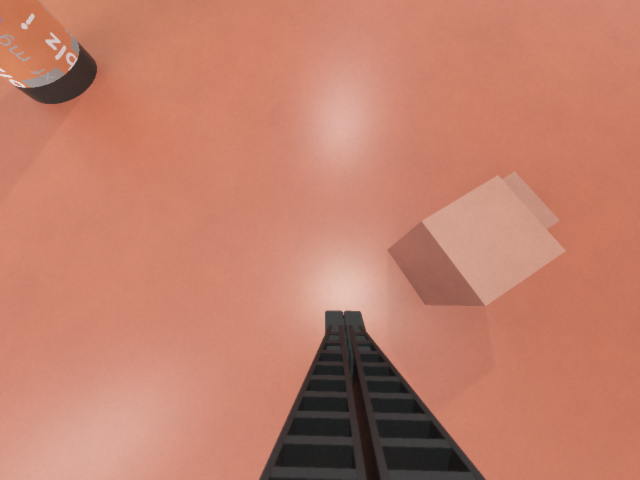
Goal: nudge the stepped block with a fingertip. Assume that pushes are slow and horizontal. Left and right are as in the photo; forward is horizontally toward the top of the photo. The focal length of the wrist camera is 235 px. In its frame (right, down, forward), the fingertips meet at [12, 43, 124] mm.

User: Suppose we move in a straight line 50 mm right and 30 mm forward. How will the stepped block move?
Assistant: It slides along with almost no turn.
